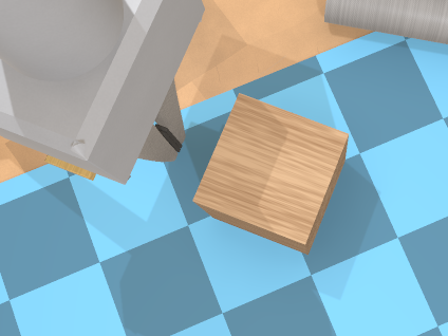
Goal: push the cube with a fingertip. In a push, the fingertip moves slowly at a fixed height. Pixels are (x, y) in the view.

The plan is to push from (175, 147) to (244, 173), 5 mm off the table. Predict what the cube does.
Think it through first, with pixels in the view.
In the view, it goes mostly right.
The center of mass is at (275, 179). Projected to the push's height, it's at (279, 187).
The push's line passes through the center of mass.
Pushing right, through the center of mass, slides it with almost no turn.
Answer: It slides along with almost no turn.
